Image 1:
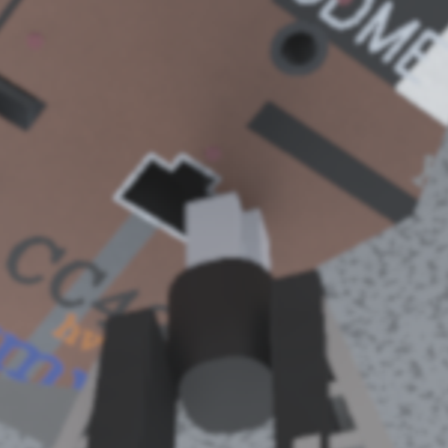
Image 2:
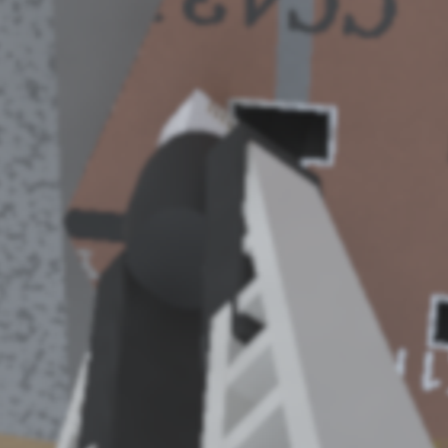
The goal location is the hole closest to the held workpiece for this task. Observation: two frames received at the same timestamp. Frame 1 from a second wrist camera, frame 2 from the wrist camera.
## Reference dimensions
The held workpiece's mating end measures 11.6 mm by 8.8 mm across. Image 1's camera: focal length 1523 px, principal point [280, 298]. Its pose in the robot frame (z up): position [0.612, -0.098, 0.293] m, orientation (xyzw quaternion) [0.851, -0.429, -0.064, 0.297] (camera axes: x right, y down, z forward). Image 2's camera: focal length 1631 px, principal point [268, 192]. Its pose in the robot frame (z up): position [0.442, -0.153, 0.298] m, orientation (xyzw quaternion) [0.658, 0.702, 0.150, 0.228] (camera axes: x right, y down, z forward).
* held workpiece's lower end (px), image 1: [222, 232]
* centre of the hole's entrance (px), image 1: [172, 200]
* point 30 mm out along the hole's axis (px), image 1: [195, 333]
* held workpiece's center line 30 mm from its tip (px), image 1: [229, 381]
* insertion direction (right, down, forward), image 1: [-0.15, -0.56, 0.82]
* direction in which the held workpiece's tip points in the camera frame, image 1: [-0.05, -0.61, 0.79]
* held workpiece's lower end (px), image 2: [217, 136]
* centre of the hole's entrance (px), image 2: [281, 132]
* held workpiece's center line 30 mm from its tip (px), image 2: [187, 247]
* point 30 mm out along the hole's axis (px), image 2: [249, 264]
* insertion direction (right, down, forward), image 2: [0.12, -0.51, 0.85]
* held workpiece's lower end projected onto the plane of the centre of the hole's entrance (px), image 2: [219, 130]
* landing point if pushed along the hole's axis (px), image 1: [221, 226]
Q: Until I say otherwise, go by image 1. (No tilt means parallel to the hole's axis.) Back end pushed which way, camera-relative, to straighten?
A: Toward the camera.
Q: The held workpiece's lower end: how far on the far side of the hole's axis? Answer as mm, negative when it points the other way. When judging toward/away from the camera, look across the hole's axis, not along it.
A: 5.3
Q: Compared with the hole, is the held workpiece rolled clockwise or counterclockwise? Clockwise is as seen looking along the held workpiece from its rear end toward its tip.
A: clockwise
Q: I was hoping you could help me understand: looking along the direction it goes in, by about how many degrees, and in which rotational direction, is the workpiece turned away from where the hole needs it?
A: 36.8° clockwise
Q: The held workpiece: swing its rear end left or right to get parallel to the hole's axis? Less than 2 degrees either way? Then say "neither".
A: right
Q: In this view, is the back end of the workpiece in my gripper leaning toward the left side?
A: Yes
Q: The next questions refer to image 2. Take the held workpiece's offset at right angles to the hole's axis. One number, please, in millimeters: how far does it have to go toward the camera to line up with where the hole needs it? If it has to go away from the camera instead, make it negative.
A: +2.1 mm
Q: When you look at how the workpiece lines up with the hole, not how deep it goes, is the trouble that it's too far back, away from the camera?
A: Yes
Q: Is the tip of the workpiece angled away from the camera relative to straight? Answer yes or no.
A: yes
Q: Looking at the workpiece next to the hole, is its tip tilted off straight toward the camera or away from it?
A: Its tip is tilted off away from the camera.
